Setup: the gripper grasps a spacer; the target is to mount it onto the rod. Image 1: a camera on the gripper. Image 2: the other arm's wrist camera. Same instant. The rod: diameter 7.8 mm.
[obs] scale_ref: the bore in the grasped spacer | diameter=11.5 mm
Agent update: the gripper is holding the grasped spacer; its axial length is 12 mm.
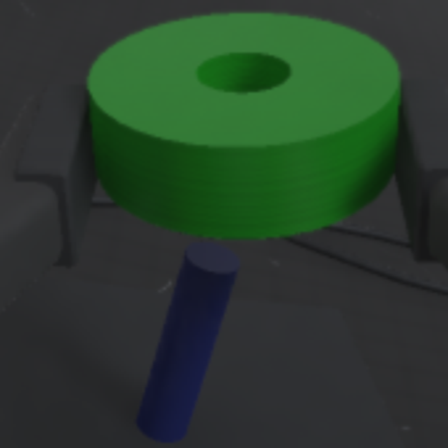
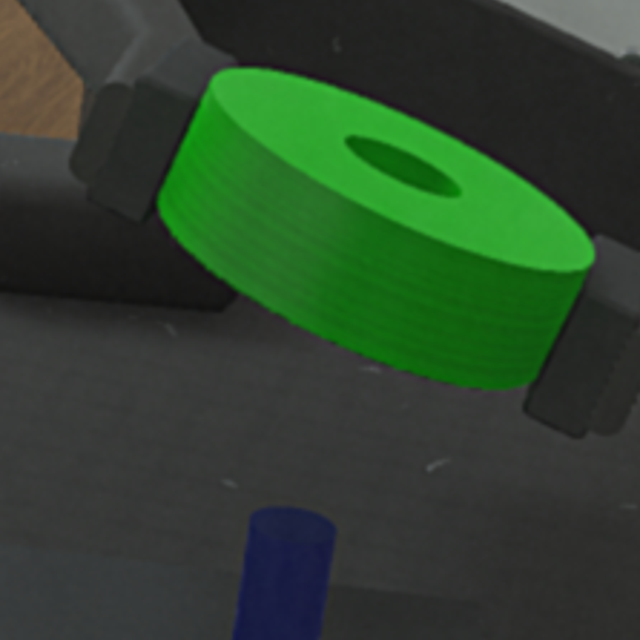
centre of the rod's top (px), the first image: (212, 257)
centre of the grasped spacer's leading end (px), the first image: (245, 158)
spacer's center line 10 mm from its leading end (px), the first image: (244, 86)
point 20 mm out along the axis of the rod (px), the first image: (250, 130)
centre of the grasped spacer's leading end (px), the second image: (347, 284)
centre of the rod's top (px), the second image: (293, 524)
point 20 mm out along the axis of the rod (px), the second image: (325, 311)
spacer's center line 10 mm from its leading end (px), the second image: (394, 185)
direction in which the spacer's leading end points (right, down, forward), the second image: [-0.41, 0.89, 0.21]
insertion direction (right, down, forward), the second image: [-0.13, 0.96, 0.24]
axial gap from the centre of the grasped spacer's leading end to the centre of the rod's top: 20 mm
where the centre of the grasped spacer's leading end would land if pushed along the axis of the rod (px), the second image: (315, 490)
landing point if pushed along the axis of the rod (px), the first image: (206, 289)

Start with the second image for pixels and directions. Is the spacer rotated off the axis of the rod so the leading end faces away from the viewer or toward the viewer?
toward

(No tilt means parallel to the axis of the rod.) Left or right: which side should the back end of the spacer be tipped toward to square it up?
Left

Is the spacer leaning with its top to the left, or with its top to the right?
Top to the right

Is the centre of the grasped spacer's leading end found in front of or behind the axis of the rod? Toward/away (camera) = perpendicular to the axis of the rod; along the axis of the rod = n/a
behind

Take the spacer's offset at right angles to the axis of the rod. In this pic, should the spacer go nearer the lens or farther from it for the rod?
Nearer
